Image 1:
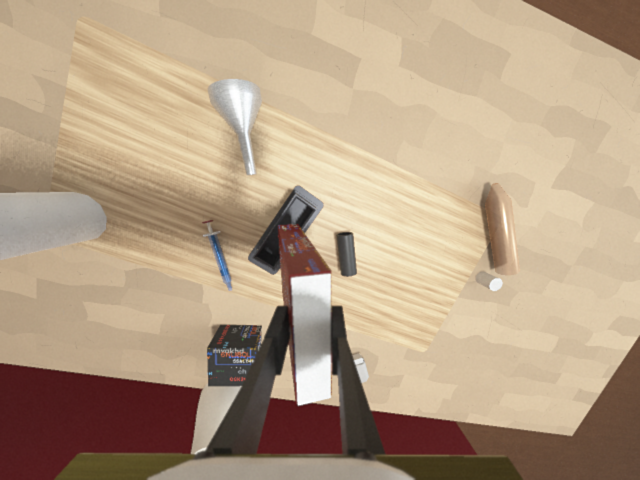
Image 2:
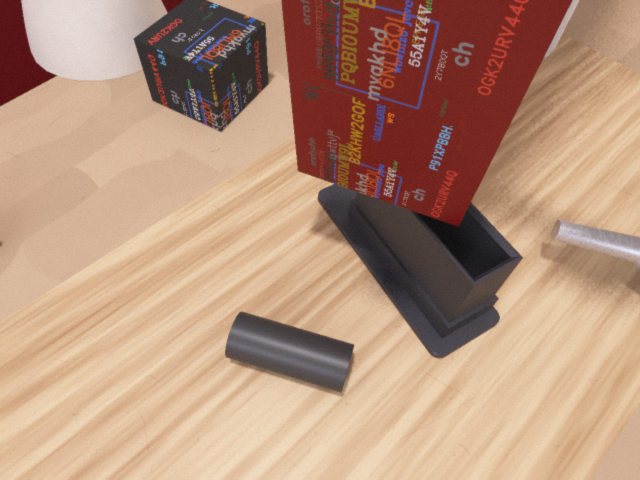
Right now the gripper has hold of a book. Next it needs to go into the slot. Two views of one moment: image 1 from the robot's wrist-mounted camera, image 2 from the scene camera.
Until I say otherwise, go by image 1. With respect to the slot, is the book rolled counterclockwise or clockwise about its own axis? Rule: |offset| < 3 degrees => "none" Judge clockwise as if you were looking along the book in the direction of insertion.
counterclockwise

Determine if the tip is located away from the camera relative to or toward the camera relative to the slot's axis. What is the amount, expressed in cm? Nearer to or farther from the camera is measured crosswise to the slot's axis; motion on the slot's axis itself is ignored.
away, 2.36 cm

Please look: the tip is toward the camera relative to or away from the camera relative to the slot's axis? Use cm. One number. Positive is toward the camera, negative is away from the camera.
-2.36

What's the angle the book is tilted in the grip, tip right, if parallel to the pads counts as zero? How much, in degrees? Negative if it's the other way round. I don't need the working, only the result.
-13.9

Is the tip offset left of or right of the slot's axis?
right

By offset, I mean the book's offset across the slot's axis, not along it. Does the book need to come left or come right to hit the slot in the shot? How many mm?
Left, 10.2 mm

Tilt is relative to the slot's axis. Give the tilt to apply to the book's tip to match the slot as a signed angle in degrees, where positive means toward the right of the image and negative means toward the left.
+7.4°
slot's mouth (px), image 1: (284, 234)
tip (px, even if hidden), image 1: (289, 259)
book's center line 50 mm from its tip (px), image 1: (295, 278)
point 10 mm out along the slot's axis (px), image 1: (283, 236)
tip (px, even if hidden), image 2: (382, 182)
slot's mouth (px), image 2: (437, 202)
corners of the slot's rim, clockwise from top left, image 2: (372, 156), (407, 141), (512, 255), (474, 276)
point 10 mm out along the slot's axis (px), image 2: (443, 188)
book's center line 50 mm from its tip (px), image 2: (397, 100)
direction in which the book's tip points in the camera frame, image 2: [0.02, 0.45, 0.89]
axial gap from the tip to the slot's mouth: 0.60 cm
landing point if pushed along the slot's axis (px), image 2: (380, 190)
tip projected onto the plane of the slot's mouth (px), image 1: (290, 257)

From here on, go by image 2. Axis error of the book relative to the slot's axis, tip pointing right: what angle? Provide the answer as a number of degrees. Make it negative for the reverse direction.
1.1
